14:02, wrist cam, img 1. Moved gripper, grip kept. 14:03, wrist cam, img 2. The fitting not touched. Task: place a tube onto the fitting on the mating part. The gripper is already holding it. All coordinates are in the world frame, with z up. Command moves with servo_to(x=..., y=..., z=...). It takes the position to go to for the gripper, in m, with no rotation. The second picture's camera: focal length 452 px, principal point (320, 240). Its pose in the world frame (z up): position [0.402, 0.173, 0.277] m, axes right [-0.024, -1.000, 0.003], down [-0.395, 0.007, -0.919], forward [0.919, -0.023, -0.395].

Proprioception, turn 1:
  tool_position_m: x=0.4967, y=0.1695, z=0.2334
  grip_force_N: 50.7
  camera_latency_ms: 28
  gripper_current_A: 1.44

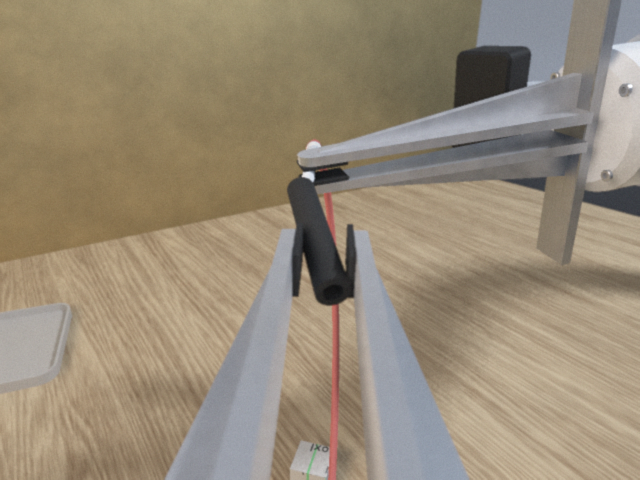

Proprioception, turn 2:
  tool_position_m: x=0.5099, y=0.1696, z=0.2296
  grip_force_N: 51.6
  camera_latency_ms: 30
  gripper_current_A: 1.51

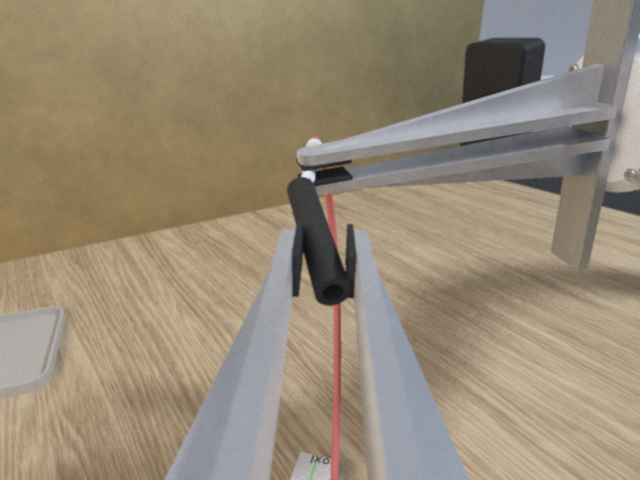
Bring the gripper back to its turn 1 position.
servo_to(x=0.4967, y=0.1695, z=0.2334)

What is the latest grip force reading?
51.6 N

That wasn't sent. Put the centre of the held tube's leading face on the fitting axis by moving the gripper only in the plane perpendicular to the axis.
servo_to(x=0.5099, y=0.1683, z=0.2282)
